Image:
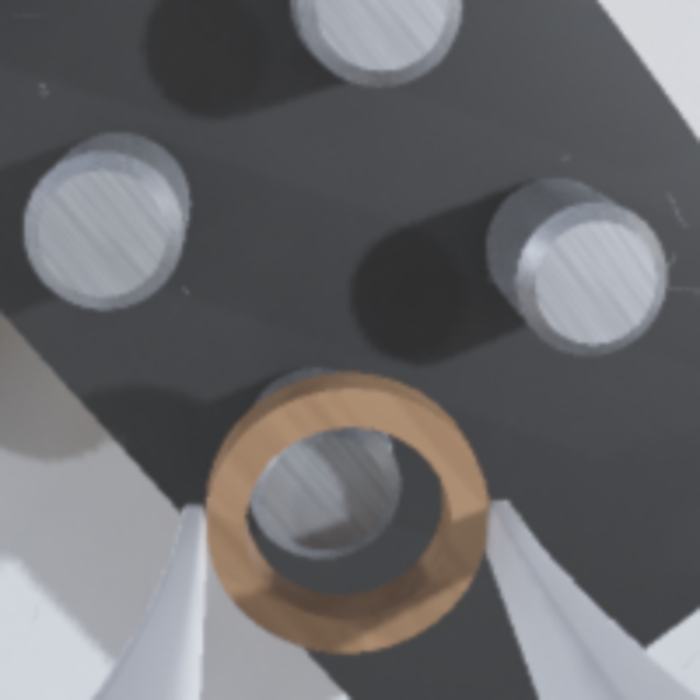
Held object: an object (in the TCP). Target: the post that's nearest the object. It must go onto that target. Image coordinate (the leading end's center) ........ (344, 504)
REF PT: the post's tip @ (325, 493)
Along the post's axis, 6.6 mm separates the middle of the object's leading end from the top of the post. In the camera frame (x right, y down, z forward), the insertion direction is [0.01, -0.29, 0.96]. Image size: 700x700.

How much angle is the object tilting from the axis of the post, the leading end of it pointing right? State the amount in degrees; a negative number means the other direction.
0
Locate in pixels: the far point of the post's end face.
(335, 549)
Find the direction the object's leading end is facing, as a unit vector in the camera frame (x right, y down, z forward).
[0.00, -0.28, 0.96]
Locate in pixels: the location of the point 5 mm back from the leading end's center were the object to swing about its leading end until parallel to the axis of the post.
(347, 519)
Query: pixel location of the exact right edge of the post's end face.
(385, 482)
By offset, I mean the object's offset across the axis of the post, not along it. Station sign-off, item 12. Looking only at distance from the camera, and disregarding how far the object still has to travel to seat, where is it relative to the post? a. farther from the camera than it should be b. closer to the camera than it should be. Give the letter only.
b
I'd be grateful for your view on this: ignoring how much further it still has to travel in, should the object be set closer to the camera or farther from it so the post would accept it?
farther
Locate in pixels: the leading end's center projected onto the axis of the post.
(328, 513)
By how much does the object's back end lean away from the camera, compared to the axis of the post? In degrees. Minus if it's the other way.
0
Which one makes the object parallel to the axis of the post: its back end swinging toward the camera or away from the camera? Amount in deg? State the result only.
0°
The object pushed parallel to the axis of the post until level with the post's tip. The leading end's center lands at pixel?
(340, 485)
